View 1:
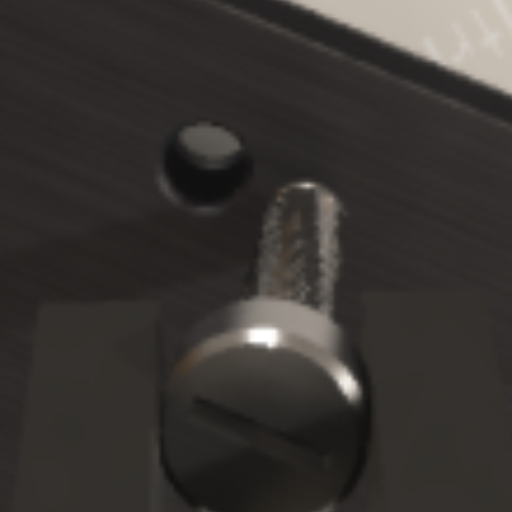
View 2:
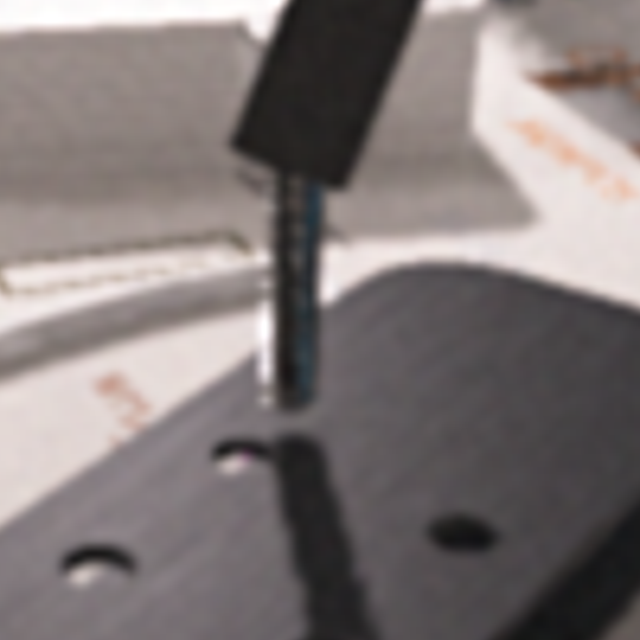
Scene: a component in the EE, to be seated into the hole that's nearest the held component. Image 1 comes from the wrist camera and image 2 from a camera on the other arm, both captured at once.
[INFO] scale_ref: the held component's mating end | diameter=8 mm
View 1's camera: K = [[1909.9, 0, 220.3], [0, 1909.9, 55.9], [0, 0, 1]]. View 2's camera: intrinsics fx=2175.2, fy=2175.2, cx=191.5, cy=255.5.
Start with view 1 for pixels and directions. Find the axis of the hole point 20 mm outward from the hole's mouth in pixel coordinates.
[192, 224]
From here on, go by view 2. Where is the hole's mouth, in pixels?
[245, 455]
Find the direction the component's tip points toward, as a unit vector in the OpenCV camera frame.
[-0.01, 0.88, 0.47]
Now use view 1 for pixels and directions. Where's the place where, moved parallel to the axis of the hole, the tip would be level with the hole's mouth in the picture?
[305, 209]
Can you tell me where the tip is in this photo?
[305, 219]
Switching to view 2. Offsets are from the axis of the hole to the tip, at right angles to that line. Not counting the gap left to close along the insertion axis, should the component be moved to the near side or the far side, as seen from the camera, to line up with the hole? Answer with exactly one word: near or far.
near
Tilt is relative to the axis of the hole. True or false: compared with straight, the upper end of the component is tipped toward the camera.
True
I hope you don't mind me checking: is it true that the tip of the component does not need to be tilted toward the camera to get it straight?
No
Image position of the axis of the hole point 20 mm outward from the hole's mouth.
[250, 321]
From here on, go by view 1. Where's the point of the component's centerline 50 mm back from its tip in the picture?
[265, 409]
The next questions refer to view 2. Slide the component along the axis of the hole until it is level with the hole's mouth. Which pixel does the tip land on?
[288, 422]
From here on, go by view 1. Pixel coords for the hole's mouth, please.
[204, 167]
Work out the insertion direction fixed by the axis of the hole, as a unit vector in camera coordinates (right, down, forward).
[0.04, -0.19, 0.98]
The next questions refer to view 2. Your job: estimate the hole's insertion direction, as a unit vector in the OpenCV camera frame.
[-0.02, 0.91, 0.42]
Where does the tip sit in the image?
[289, 399]
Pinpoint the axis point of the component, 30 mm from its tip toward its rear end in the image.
[296, 203]
